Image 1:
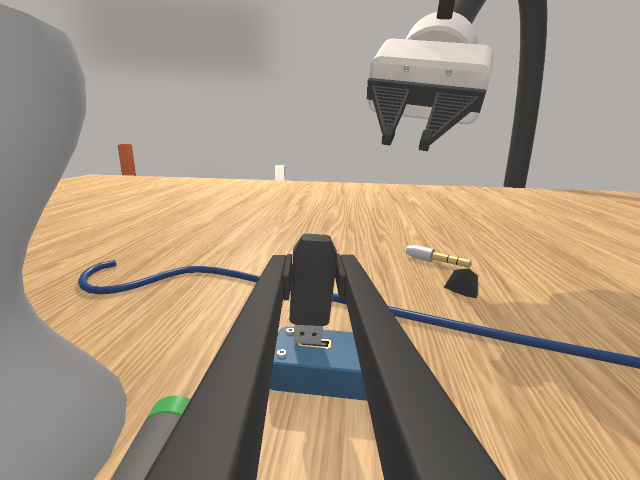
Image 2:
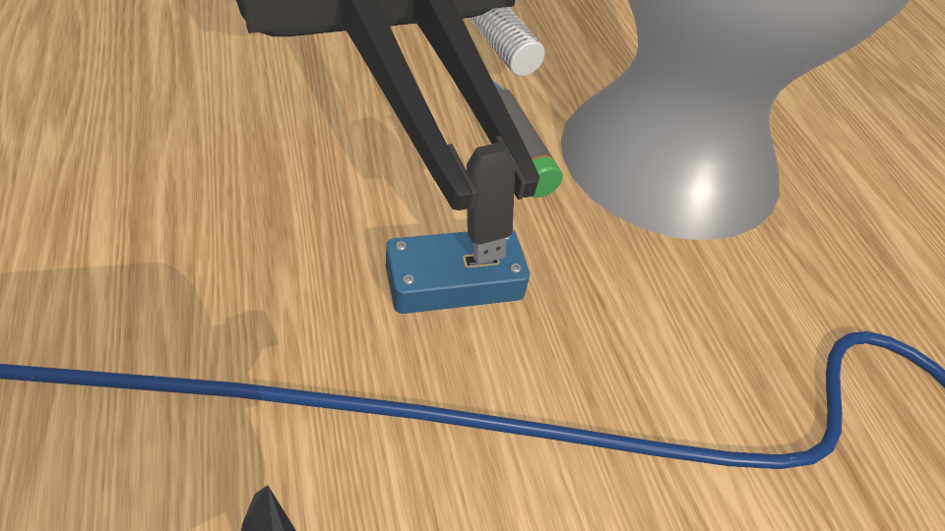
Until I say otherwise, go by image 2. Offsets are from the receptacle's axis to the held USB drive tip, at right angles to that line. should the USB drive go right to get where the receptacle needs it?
no

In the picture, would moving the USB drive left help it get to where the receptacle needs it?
Yes

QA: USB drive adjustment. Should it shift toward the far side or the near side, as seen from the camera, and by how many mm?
Near side, 1.2 mm

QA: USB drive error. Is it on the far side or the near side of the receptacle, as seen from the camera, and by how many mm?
Far side, 1.2 mm

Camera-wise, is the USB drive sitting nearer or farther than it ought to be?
farther

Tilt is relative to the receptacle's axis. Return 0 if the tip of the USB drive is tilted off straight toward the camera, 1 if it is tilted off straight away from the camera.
0

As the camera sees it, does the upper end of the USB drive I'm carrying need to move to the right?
Yes

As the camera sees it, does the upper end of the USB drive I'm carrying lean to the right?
No

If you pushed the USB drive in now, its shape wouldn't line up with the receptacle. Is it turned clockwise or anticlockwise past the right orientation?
It's turned anticlockwise past it.

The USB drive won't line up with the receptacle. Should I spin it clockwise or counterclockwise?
Spin it 9° clockwise.

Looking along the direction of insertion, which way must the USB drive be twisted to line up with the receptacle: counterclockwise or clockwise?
clockwise
